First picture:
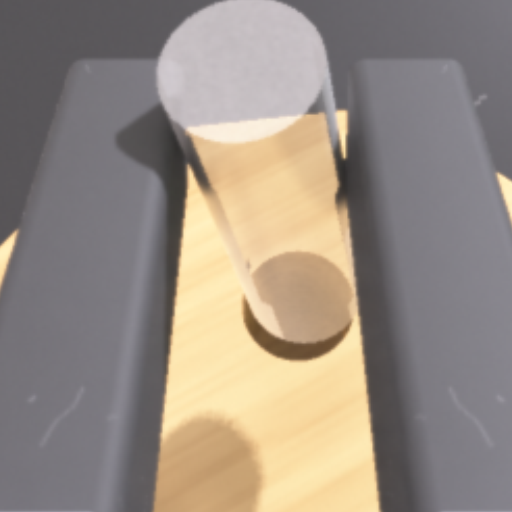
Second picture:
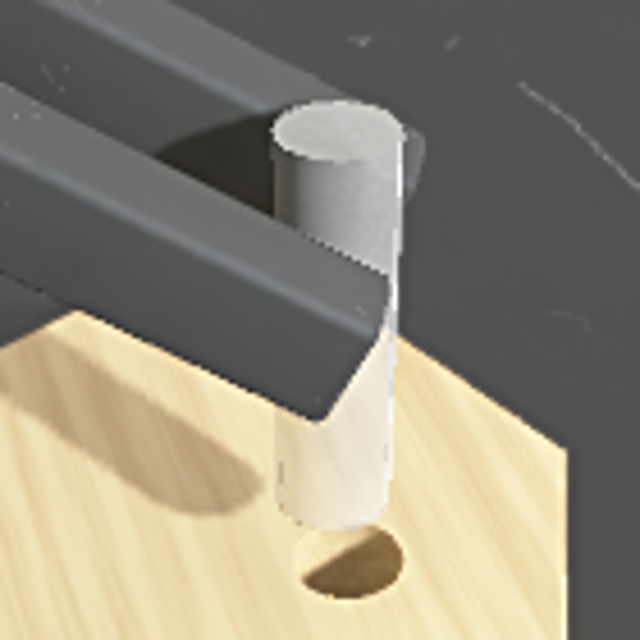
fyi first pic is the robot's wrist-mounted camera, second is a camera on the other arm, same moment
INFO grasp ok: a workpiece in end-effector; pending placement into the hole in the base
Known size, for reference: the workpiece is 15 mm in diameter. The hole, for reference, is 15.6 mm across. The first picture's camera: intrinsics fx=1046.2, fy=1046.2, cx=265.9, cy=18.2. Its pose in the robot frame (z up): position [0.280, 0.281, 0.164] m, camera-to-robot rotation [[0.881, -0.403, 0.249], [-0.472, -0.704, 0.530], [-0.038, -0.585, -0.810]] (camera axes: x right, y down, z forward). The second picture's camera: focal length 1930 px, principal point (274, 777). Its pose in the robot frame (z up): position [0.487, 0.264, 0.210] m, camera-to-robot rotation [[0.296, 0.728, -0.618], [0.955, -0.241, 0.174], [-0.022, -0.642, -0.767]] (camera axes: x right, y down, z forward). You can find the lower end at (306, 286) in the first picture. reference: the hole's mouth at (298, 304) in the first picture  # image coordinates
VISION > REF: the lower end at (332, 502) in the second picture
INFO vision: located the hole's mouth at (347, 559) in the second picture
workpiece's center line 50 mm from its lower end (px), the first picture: (244, 80)
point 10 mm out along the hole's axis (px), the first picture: (297, 276)
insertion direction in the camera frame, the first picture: [0.04, 0.58, 0.81]
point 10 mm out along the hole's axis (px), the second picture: (348, 505)
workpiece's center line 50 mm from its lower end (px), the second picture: (337, 148)
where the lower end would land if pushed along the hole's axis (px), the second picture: (332, 563)
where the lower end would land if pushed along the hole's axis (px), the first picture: (306, 318)

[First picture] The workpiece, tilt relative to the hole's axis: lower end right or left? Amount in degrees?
right, 5.9°

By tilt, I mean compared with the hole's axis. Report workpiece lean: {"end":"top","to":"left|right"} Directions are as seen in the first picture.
{"end":"top","to":"left"}

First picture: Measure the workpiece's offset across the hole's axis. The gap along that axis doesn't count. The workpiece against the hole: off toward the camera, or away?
toward the camera

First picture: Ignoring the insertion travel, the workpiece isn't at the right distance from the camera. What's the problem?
It's too close to the camera.

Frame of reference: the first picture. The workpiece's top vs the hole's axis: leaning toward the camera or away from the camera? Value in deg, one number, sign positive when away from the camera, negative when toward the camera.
-0.3
